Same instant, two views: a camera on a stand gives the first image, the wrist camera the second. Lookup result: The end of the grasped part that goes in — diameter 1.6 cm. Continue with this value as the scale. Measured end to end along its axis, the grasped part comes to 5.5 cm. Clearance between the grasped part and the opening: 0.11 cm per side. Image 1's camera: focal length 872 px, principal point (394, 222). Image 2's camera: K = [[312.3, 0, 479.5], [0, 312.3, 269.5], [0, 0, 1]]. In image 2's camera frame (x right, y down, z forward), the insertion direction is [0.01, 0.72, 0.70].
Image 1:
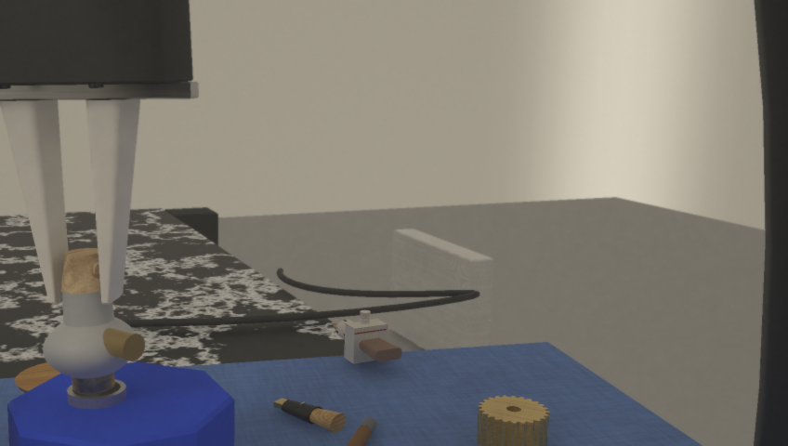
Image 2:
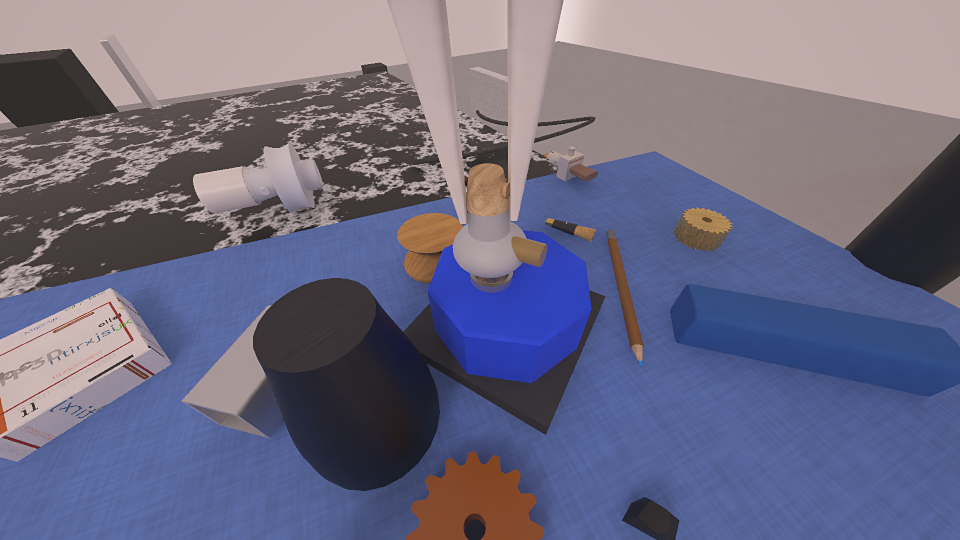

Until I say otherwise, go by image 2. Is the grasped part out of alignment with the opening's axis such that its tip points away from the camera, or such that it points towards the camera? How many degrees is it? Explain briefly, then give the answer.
If it were straight, the grasped part would be seen about 45° from end-on
It's seen about 45° from end-on
Its top leans 45 - 45 = 0°
Answer: 0 degrees
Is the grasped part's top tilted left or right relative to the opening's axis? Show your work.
Tip at (491, 272)
50 mm back along its center line: (486, 183)
If it were straight, that would be at (493, 183)
The difference has a component of 6.5 px left
At about 2.51 px/mm, that's 6.5 / 2.51 = 2.6 mm
Its top leans asin(2.6 / 50) = 3° that way, so its tip points right
Answer: left
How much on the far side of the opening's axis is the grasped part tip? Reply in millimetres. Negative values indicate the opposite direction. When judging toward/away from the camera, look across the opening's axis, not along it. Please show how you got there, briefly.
Image 2: tip at (491, 272), opening at (491, 271)
Image 1: tip at (94, 386), opening at (96, 388)
Let g be the gap along the axis, d the offset away from image 2's camera, and s the offset to the right in image 2
s ≈ 0.1 mm
In image 2 it looks -0.7 mm out along the axis: 0.71 g + 0.7 d = -0.7
In image 1 it looks 0.6 mm out along the axis: 0.93 g + 0.32 d - 0.16 s = 0.6
Solving: g = 1.5 mm, d = -2.6 mm
Answer: -2.6
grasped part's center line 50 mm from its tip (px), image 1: (84, 264)
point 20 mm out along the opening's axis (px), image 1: (95, 340)
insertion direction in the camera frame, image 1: [-0.04, 0.98, 0.18]
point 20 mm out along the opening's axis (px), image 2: (491, 240)
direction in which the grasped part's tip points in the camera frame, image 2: [0.07, 0.72, 0.69]
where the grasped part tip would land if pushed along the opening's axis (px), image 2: (491, 274)
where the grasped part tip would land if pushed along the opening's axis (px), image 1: (94, 390)
